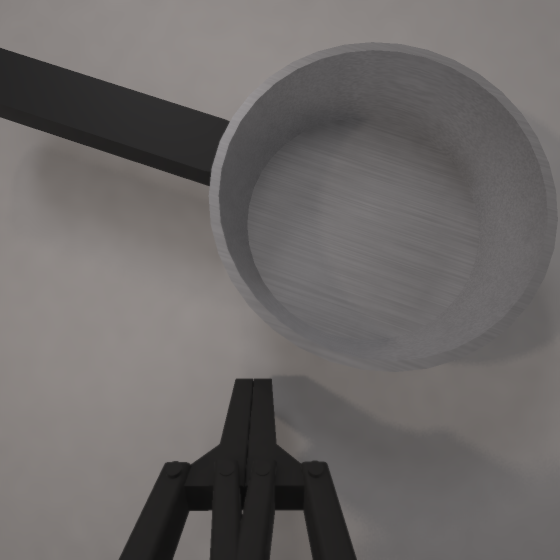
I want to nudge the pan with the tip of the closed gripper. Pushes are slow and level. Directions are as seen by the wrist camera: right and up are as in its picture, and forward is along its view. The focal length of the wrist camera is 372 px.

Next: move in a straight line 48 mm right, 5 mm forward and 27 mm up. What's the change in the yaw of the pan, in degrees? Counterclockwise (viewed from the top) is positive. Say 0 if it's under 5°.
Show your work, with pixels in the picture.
The push goes from [254, 389] to [374, 320].
In the picture, it goes mostly right.
The center of mass is at [345, 208]. Projected to the push's height, it's at [343, 212].
The push's line passes below the center of mass.
Pushing right, below the center of mass, turns it counterclockwise.
Answer: 21

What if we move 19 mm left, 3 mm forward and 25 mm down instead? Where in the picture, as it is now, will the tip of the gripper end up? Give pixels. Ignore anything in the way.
[206, 449]

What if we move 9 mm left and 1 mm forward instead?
[231, 389]

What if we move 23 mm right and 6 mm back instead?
[313, 394]
